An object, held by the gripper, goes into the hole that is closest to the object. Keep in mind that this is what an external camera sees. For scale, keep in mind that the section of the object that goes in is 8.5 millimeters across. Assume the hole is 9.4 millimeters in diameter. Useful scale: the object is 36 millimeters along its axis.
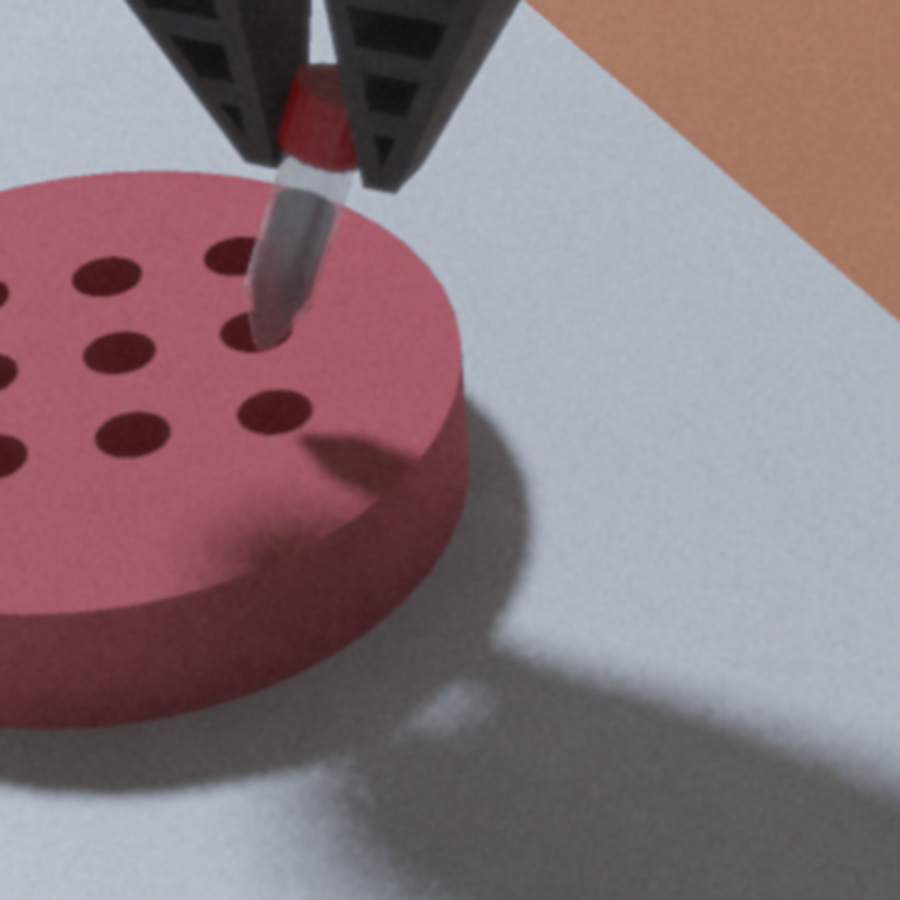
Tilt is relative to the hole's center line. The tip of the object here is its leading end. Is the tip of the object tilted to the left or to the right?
The tip is tilted to the left.
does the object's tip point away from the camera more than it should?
no
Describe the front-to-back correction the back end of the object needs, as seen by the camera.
Leaning toward the camera
